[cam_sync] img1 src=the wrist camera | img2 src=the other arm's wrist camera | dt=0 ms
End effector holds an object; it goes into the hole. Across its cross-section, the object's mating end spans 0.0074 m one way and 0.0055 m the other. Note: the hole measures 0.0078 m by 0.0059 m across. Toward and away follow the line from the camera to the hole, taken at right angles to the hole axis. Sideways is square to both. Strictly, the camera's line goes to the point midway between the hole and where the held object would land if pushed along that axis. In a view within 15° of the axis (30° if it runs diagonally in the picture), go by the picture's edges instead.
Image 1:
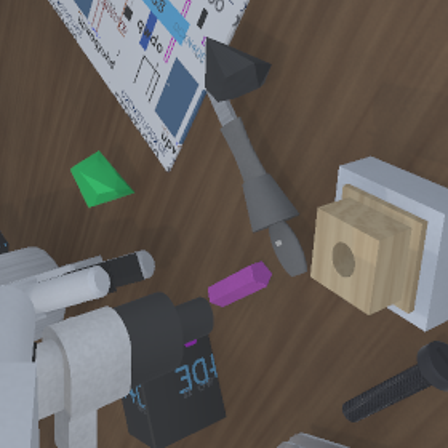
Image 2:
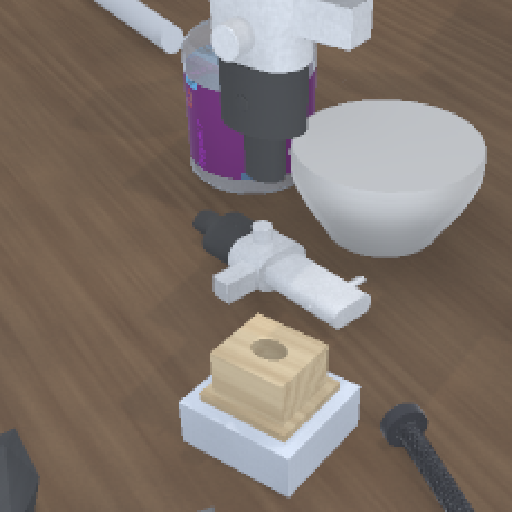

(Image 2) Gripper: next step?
It's lined up and straight, so guide it straight in.
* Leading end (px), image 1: (204, 315)
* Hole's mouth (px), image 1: (342, 260)
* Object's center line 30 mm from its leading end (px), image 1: (63, 371)
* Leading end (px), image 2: (265, 174)
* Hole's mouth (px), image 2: (269, 348)
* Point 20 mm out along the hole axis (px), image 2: (267, 262)
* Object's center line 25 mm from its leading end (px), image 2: (261, 17)
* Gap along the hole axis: 37.2 mm
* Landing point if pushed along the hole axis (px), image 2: (269, 348)
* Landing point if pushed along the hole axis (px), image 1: (342, 260)
